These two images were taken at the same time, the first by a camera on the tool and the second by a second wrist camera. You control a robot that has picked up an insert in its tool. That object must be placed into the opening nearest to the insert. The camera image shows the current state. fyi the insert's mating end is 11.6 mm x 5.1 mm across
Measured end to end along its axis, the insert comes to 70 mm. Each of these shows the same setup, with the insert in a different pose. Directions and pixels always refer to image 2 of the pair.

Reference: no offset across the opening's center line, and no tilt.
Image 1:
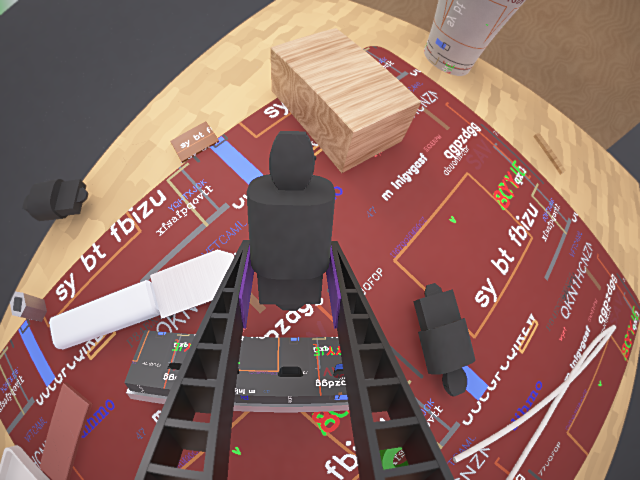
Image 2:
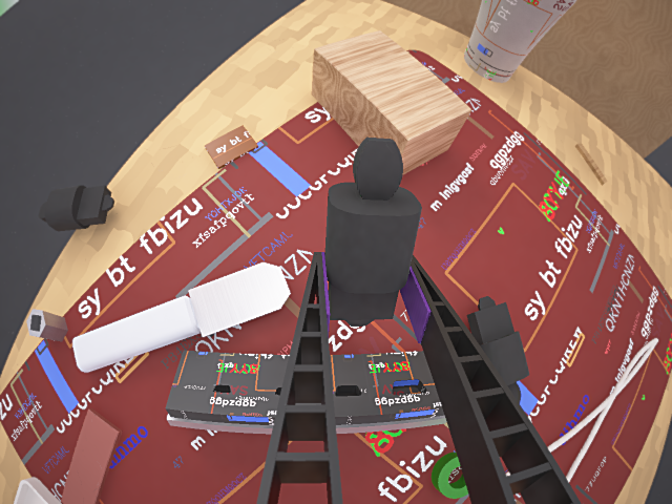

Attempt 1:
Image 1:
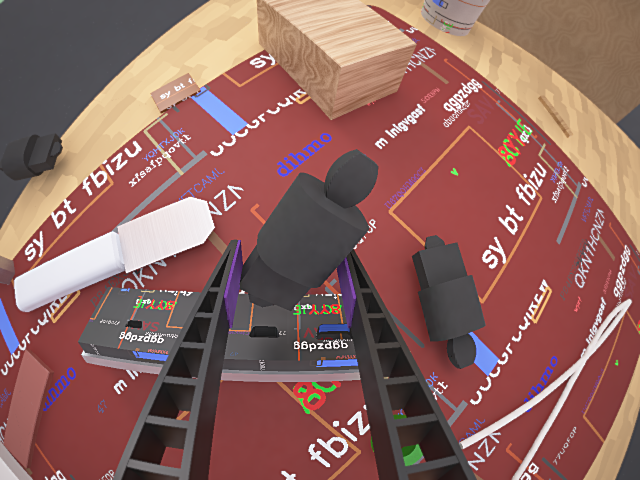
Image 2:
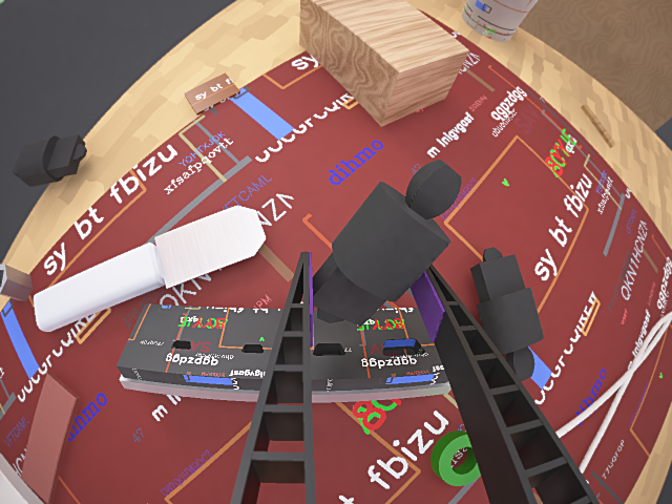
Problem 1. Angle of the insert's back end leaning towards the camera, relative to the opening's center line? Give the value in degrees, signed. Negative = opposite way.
-7
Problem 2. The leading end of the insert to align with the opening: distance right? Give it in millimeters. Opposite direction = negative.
3
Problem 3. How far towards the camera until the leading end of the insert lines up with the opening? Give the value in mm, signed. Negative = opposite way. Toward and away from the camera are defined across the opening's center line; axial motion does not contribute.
3

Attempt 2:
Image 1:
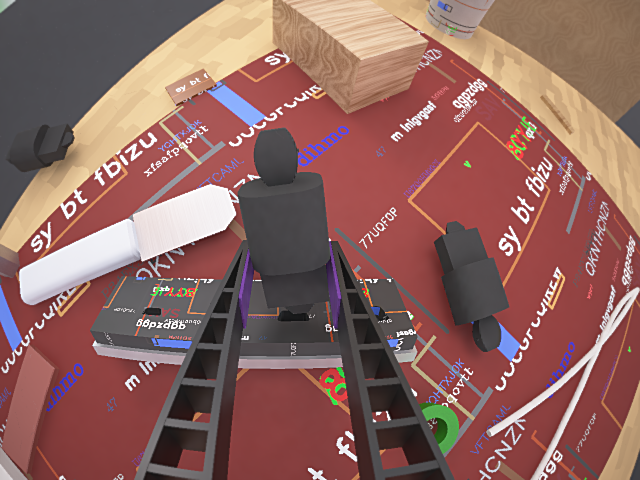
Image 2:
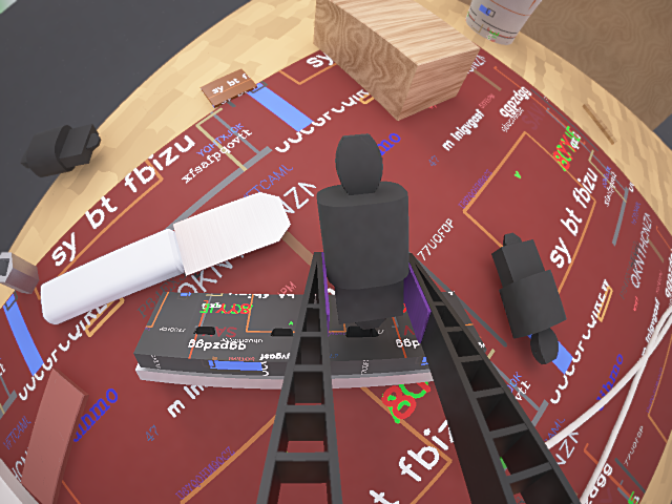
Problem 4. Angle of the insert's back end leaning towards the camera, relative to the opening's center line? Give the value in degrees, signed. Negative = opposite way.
-4
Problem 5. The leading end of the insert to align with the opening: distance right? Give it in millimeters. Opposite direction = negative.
-3

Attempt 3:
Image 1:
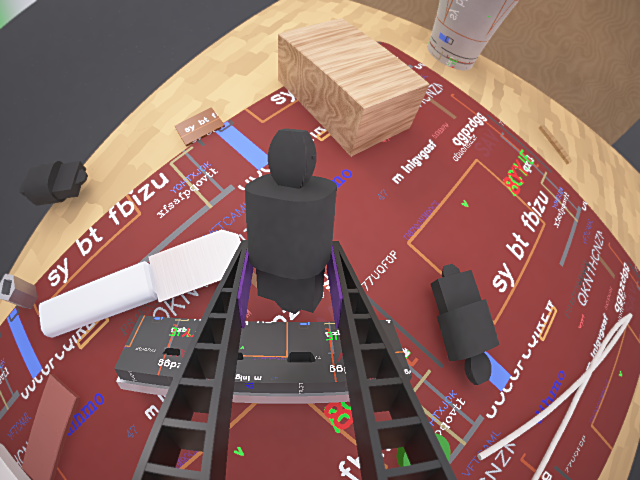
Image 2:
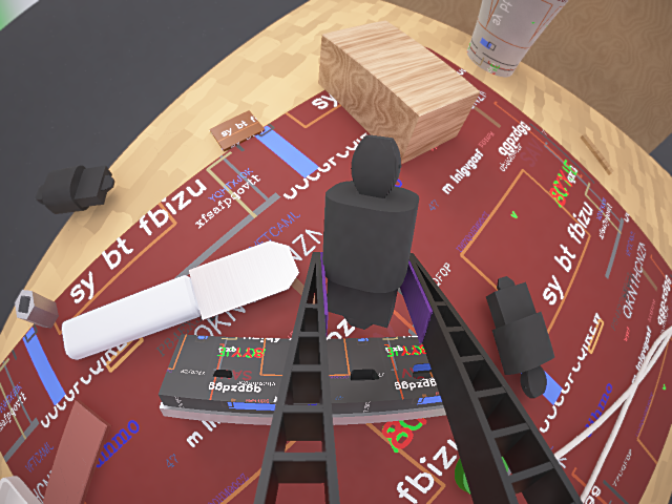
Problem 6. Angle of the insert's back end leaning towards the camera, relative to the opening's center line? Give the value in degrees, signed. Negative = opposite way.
0
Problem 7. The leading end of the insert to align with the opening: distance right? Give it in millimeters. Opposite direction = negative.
5
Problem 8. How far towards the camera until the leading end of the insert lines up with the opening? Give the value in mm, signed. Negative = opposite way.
1
